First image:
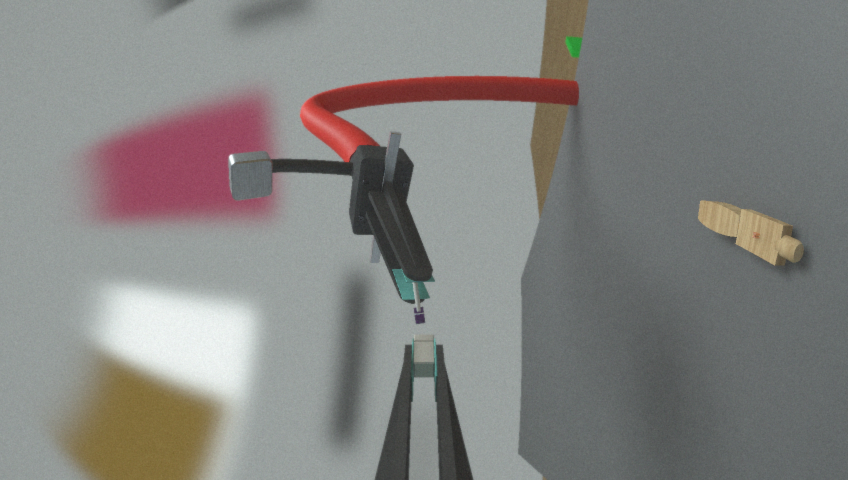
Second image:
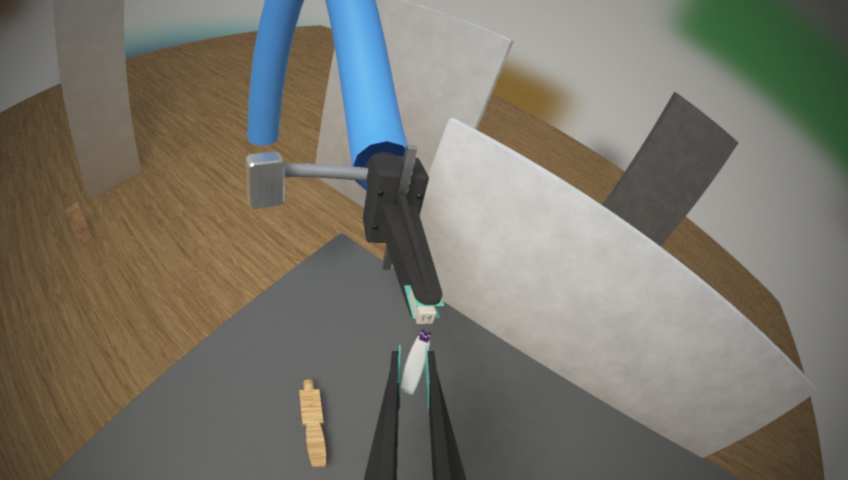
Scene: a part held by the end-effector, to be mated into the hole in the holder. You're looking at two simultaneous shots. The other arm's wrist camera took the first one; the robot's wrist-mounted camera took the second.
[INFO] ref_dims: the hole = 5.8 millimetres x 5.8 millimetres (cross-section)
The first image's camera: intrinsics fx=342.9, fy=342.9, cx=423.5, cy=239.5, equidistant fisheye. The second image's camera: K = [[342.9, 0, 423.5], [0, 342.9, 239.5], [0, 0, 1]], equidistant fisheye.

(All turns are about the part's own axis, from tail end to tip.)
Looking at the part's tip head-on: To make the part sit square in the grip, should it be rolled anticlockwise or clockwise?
Clockwise

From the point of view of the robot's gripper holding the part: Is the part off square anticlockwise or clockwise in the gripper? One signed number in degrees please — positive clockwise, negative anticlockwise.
17

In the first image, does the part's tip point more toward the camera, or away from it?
Toward

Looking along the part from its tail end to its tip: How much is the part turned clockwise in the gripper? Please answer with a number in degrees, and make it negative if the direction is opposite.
17

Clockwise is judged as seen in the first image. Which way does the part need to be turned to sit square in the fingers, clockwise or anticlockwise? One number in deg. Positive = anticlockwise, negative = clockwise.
-17
